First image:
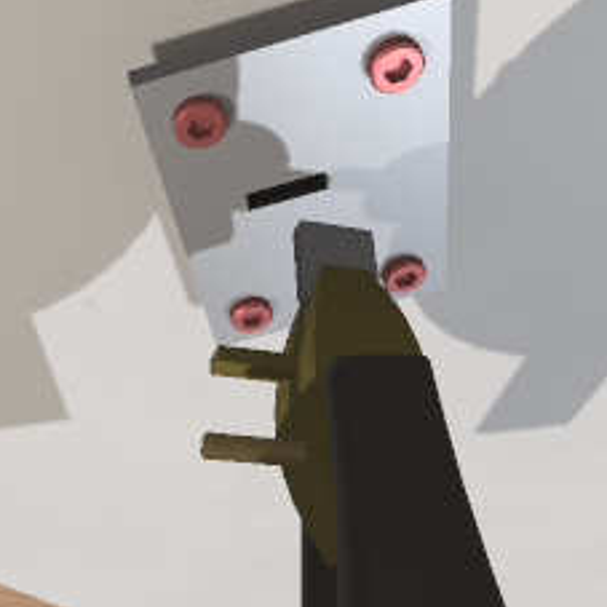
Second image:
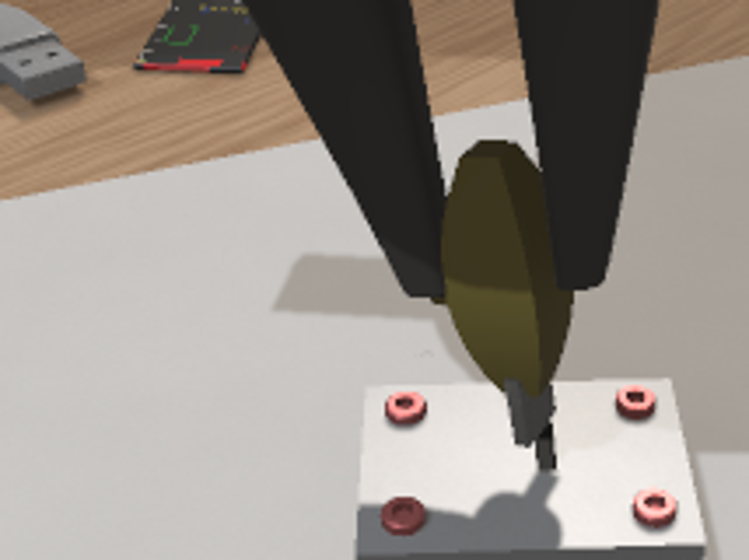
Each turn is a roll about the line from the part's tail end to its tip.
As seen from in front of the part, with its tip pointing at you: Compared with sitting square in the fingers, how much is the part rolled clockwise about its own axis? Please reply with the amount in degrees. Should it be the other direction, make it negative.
-13.5
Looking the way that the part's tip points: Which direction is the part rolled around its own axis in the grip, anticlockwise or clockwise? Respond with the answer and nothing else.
clockwise
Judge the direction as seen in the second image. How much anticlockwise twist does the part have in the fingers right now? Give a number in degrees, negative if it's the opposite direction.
-13.5
